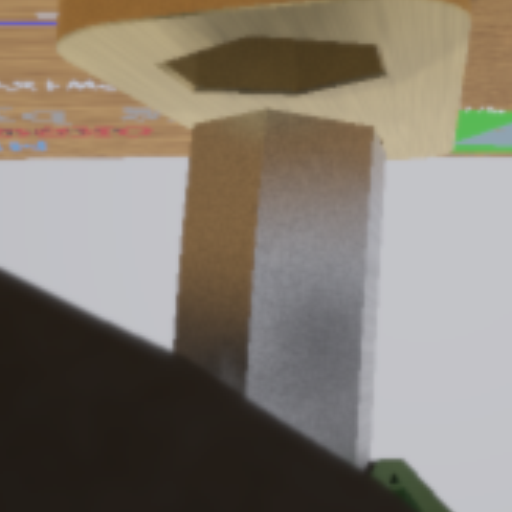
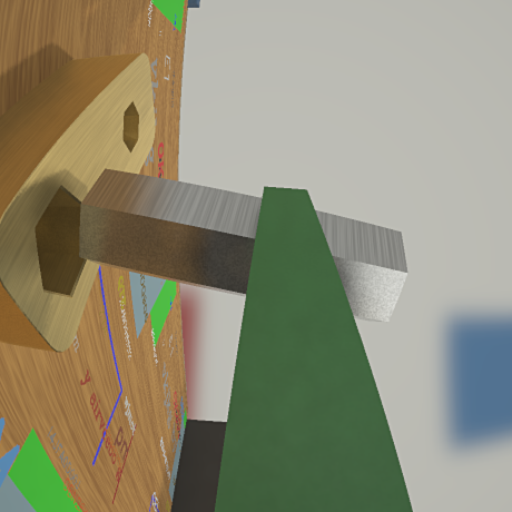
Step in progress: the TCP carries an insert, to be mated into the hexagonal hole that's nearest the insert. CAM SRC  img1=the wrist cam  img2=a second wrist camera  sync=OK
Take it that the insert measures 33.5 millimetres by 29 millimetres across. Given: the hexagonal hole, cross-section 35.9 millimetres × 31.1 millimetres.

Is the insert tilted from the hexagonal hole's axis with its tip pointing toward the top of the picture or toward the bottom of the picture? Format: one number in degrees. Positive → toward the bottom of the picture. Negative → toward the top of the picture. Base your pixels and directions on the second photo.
-9

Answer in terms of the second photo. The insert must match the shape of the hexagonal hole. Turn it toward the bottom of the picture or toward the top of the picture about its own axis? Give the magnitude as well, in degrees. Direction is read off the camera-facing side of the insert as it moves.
Up, 3°

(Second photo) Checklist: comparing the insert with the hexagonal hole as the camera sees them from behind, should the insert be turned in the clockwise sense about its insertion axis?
Yes

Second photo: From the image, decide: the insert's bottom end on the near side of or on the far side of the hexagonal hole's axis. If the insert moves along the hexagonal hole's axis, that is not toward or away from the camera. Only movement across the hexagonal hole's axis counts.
Far side

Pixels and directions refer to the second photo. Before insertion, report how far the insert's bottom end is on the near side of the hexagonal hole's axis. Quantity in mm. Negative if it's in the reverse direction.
-8.6
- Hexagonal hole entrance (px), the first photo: (276, 69)
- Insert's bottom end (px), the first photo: (292, 139)
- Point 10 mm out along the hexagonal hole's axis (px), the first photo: (278, 135)
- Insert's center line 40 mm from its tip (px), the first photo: (276, 386)
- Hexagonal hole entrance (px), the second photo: (65, 243)
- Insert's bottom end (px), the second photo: (100, 218)
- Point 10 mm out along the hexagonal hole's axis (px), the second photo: (92, 245)
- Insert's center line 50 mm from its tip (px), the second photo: (247, 248)
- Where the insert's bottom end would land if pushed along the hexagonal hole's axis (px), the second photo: (78, 217)
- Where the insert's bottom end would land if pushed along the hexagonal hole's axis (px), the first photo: (290, 87)

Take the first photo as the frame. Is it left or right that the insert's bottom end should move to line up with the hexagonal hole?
Left

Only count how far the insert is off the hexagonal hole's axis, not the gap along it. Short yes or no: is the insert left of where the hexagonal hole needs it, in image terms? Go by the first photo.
No
